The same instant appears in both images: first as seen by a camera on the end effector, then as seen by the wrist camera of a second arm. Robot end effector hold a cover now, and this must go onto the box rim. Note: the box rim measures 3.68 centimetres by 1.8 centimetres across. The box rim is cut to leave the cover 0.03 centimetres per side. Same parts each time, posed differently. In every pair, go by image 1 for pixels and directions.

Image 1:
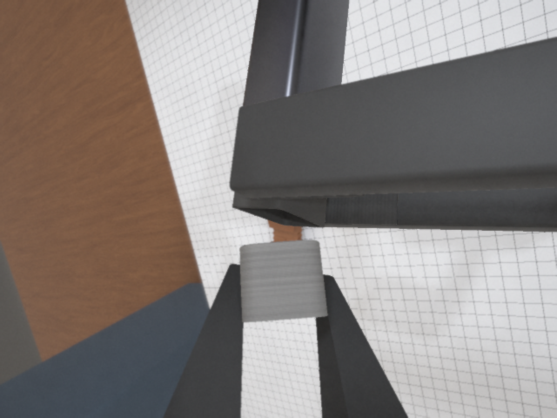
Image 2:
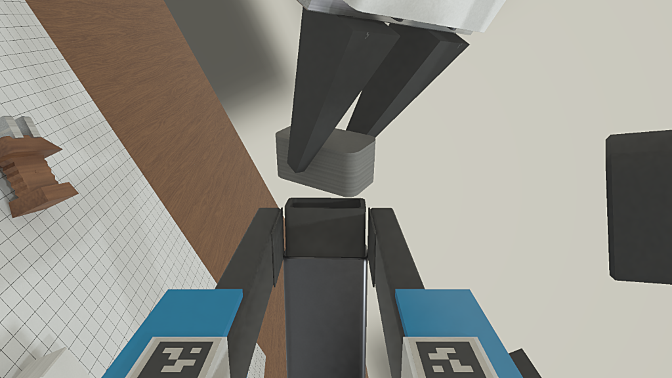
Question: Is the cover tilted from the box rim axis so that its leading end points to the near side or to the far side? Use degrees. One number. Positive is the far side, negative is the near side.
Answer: 7
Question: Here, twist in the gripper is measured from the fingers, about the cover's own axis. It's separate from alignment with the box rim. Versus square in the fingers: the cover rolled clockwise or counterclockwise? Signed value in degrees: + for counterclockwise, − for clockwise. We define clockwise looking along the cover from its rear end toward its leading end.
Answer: 13
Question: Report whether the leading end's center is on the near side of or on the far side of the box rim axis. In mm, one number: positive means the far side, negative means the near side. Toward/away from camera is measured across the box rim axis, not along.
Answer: 0
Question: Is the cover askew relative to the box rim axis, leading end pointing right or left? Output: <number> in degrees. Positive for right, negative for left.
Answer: -11
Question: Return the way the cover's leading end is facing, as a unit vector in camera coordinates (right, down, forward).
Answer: [-0.07, -0.96, 0.28]
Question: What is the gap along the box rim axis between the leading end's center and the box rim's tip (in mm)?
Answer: 12

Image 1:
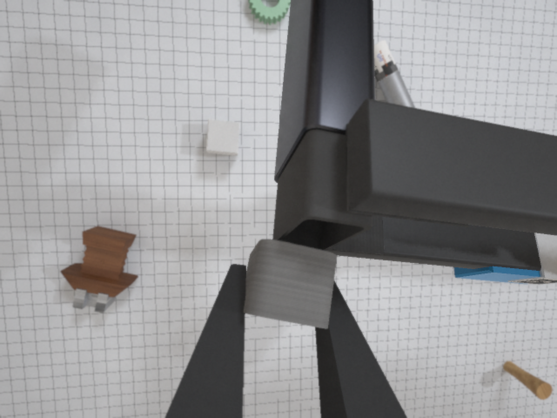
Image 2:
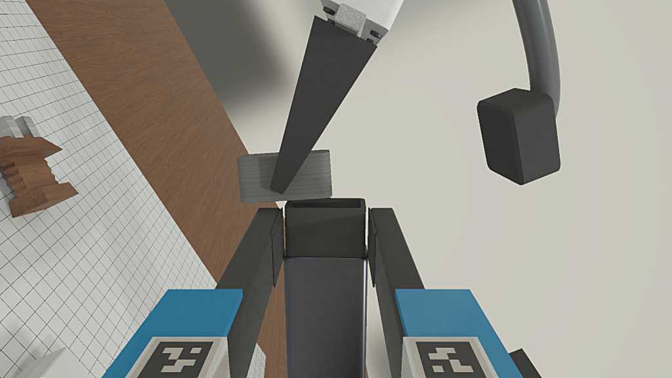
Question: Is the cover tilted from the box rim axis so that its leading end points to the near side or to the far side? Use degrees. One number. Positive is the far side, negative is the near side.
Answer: -2
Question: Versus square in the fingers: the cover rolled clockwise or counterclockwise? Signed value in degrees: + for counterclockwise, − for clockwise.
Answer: 4
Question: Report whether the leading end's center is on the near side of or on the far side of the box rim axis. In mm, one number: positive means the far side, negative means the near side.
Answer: 16
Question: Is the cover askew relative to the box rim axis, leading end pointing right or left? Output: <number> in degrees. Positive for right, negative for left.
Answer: 6
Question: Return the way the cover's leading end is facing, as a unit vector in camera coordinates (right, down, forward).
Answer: [0.18, -0.94, 0.28]
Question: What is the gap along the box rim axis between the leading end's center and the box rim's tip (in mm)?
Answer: 2

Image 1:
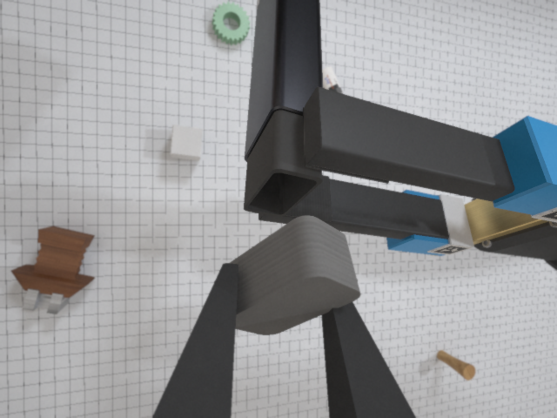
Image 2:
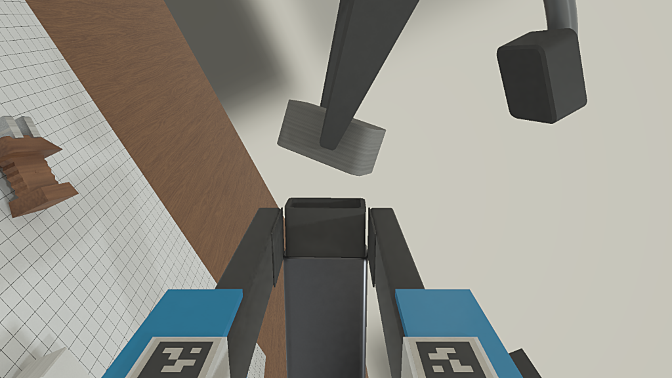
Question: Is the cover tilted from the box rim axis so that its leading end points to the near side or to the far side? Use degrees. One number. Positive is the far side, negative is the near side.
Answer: 16
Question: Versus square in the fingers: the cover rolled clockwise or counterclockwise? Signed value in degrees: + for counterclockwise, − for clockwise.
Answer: -29
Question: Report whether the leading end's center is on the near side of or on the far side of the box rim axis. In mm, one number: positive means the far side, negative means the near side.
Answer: 1
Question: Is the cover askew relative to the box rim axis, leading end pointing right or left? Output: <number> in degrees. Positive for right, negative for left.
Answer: -6
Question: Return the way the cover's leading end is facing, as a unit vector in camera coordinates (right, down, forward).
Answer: [-0.08, -0.77, 0.63]
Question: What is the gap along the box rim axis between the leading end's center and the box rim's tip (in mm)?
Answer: 21

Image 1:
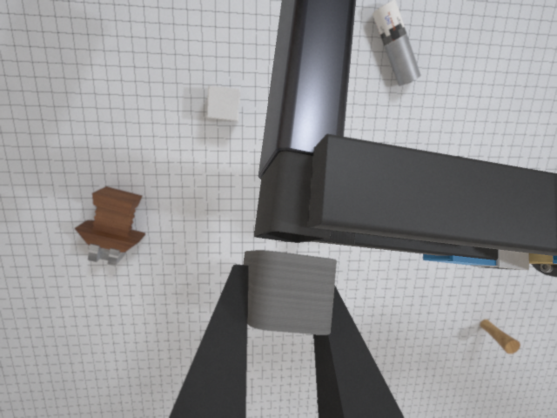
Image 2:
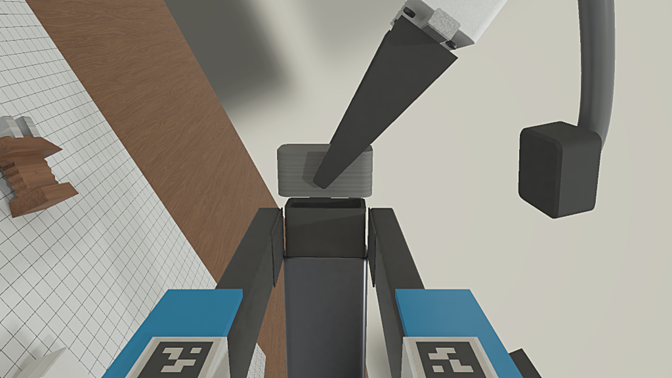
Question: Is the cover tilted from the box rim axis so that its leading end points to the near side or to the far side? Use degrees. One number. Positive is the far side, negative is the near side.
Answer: 0
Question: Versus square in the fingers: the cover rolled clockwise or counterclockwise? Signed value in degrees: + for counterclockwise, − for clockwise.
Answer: 0
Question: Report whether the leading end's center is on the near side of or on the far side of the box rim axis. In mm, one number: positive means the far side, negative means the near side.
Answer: 0
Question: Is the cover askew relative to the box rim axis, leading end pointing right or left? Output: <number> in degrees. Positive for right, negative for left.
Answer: 0
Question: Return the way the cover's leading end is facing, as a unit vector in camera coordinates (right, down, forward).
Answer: [0.12, -0.98, 0.16]
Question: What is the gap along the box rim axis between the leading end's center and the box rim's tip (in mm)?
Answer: 6

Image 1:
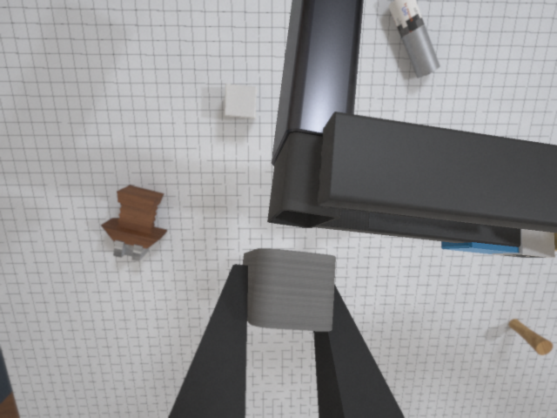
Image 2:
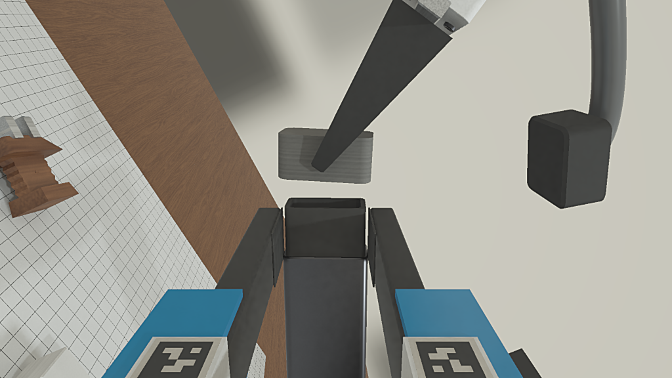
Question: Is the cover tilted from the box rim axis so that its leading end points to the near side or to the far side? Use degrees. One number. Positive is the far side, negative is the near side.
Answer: 2
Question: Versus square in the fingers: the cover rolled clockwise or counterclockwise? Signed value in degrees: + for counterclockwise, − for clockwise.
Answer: 0
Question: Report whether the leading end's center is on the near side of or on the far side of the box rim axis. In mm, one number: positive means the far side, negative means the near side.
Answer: -1
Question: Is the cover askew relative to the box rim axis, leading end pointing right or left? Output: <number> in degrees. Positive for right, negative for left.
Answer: -2
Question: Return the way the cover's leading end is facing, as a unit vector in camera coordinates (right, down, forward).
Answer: [0.09, -0.98, 0.19]
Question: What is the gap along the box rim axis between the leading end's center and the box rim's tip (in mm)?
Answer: 12

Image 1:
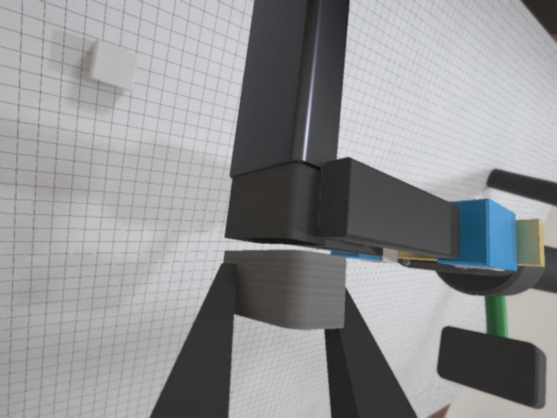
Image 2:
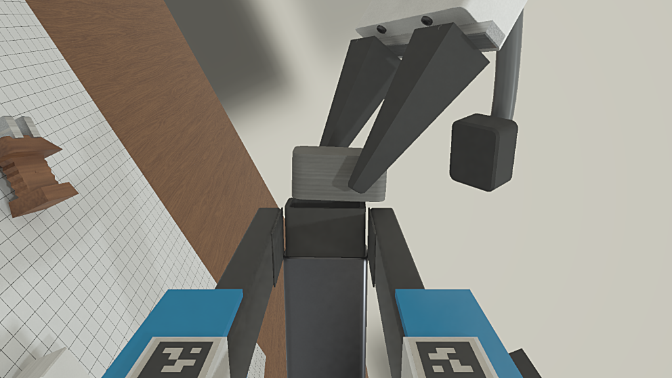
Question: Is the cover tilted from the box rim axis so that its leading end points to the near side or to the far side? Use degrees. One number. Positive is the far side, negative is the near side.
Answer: 2
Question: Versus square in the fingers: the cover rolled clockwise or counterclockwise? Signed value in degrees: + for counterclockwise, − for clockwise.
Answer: -27
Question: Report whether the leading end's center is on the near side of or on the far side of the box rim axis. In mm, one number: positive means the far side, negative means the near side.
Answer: -4
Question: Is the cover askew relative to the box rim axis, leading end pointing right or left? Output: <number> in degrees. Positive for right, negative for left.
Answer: -1
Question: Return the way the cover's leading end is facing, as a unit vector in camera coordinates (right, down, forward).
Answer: [0.08, -0.98, 0.20]
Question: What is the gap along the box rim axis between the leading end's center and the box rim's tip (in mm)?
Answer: 4
